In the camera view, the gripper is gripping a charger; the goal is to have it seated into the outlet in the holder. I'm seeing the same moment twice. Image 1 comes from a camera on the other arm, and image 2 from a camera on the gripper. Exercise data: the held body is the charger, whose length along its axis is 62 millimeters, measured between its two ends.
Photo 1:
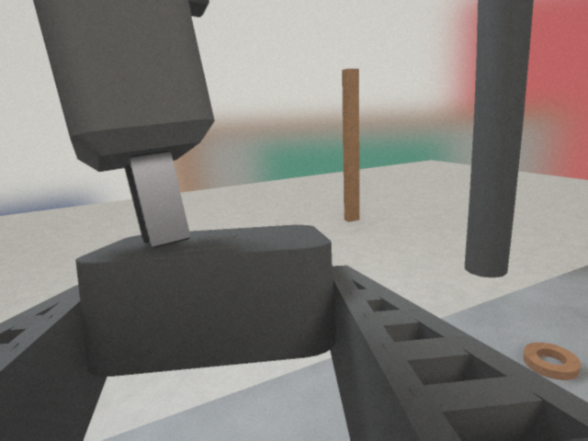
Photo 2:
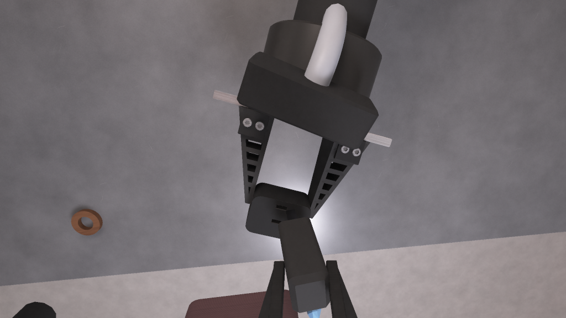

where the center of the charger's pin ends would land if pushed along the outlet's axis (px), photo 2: (291, 216)
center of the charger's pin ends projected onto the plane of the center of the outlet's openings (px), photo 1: (166, 246)

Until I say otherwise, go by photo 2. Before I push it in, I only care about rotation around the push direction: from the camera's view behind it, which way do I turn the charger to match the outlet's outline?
Clockwise

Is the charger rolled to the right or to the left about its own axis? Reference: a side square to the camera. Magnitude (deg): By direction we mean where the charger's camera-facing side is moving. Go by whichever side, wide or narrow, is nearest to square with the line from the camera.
right, 5.0°
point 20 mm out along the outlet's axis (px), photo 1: (206, 133)
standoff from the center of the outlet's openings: 1.0 mm
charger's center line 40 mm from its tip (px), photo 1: (109, 12)

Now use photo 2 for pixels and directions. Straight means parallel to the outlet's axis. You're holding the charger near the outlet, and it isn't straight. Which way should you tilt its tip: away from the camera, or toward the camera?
away

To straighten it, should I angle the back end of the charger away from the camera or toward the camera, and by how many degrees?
Toward the camera, 2.8 degrees

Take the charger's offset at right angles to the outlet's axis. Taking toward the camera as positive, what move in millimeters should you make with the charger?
1.4 mm

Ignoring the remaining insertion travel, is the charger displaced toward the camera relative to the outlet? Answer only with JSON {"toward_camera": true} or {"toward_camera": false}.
{"toward_camera": false}
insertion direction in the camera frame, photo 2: [0.00, -0.43, 0.90]
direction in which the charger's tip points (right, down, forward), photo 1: [0.20, 0.97, 0.11]

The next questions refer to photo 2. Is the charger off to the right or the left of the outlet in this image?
The right

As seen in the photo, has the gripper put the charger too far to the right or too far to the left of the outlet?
It has put it too far to the right.
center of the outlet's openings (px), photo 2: (279, 215)
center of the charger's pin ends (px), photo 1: (165, 241)
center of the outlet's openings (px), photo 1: (214, 242)
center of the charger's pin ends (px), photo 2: (291, 217)
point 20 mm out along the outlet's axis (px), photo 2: (278, 234)
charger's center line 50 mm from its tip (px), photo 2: (306, 277)

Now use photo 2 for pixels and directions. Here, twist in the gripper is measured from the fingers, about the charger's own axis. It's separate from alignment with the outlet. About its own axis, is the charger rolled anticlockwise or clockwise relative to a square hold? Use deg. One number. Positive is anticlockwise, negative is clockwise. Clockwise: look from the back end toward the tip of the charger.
2.9

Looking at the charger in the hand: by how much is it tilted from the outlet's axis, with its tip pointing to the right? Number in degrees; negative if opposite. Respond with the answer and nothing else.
-8.2

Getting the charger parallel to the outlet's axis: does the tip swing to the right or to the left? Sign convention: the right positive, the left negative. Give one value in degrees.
8.2
